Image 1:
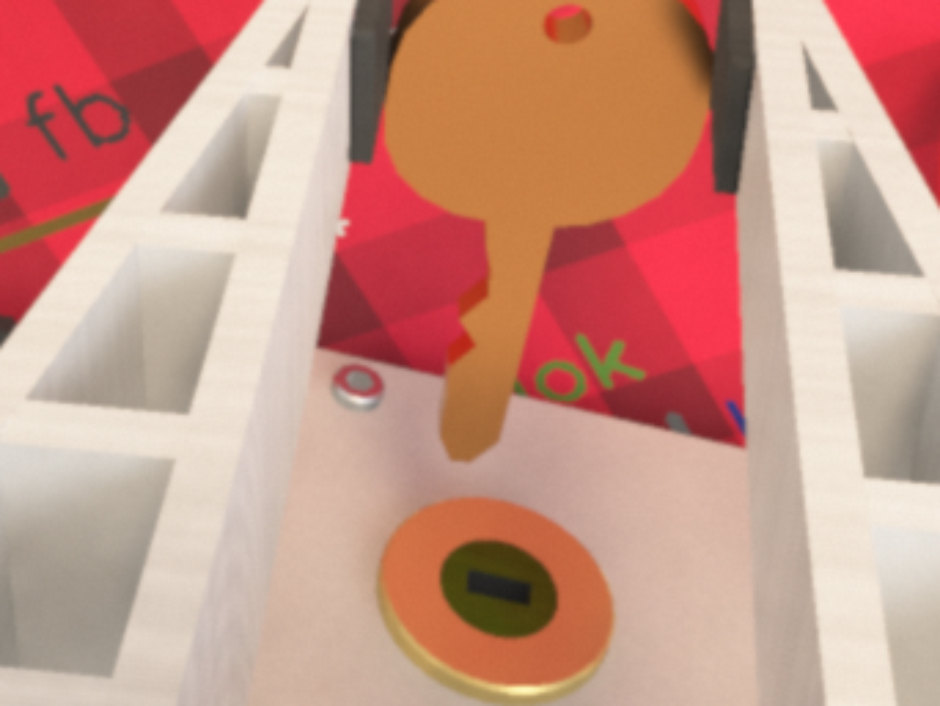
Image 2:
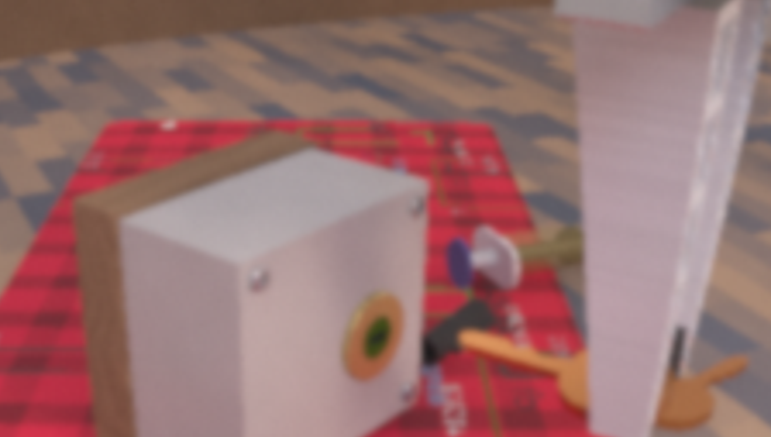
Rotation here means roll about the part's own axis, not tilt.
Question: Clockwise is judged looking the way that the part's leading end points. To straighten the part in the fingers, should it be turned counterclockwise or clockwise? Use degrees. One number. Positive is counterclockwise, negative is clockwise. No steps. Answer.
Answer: -9
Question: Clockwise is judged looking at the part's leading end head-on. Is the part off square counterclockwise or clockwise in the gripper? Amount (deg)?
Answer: 9° clockwise
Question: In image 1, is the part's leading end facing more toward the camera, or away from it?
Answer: away
